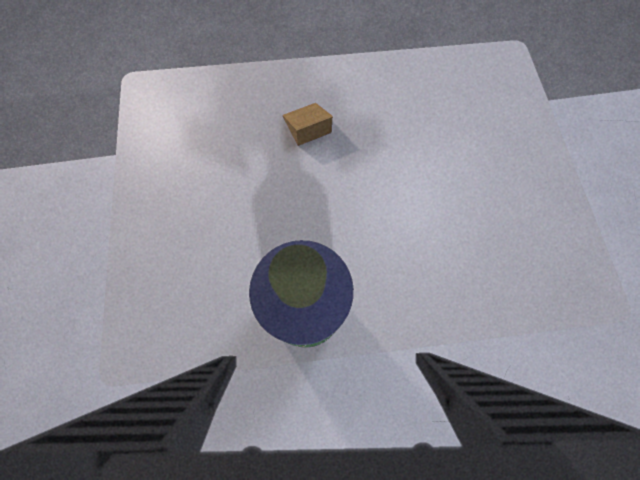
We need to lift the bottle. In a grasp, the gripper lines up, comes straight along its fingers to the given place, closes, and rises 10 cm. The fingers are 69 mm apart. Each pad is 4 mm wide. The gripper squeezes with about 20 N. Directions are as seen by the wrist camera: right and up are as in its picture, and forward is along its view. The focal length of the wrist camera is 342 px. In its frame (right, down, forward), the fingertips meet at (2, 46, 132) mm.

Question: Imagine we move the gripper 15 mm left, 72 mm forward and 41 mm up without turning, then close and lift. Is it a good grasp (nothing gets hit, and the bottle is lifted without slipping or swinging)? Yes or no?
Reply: Yes

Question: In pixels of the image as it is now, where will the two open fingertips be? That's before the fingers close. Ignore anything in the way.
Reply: (240, 249) and (356, 247)
